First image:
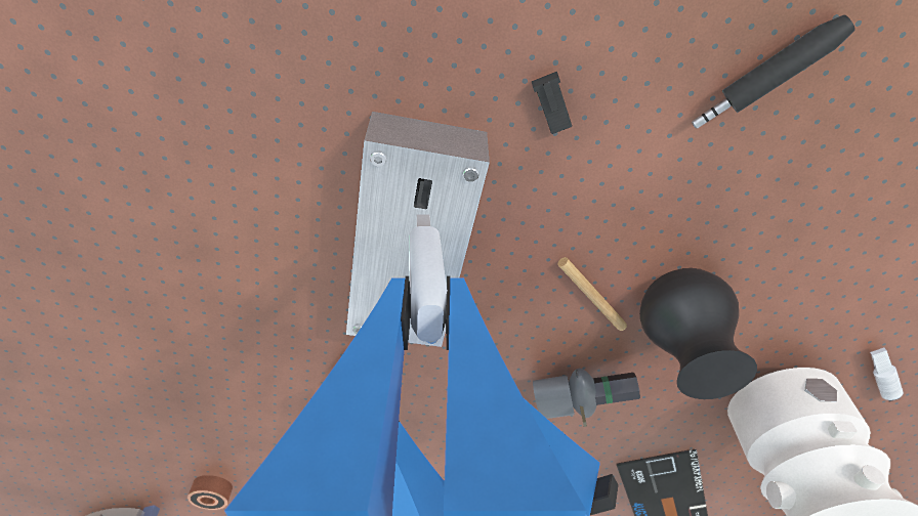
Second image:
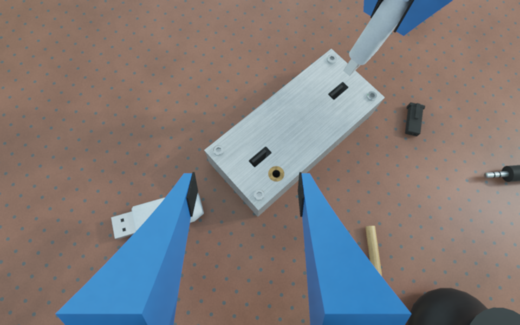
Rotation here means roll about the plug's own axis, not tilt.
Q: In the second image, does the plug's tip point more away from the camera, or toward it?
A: away
